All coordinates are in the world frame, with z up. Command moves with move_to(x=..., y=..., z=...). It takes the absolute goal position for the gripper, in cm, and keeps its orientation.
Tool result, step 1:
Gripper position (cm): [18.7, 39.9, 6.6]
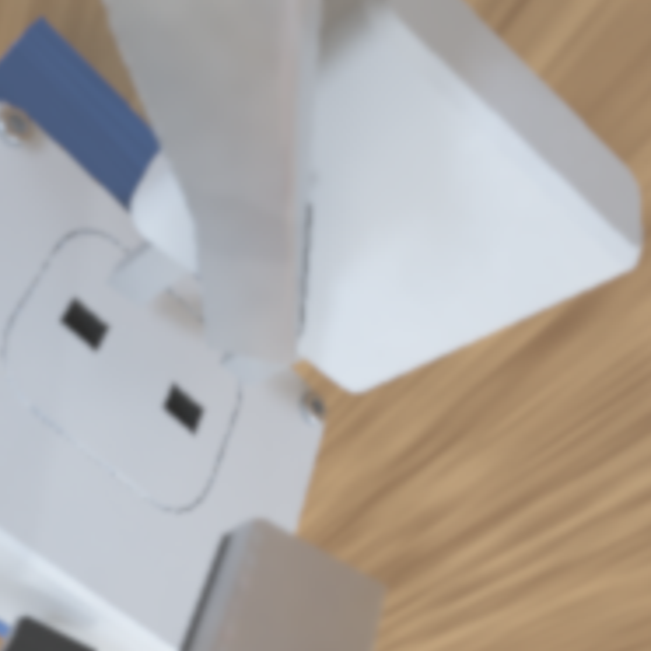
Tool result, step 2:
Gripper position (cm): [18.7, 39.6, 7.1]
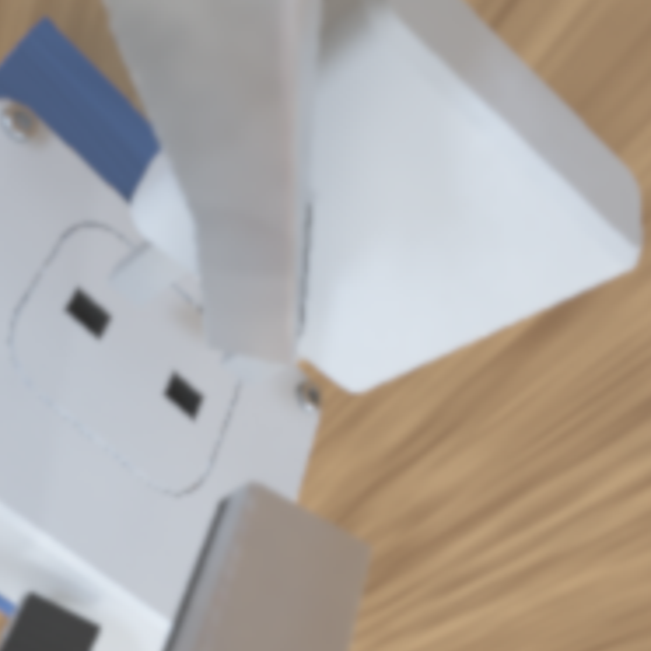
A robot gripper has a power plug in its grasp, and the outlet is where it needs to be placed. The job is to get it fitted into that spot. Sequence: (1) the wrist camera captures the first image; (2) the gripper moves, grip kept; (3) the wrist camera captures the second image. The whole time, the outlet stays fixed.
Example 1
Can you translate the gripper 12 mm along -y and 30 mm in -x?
move_to(x=15.7, y=38.4, z=7.1)
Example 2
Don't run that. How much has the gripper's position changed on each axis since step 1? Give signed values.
[0.0, -0.3, 0.5]
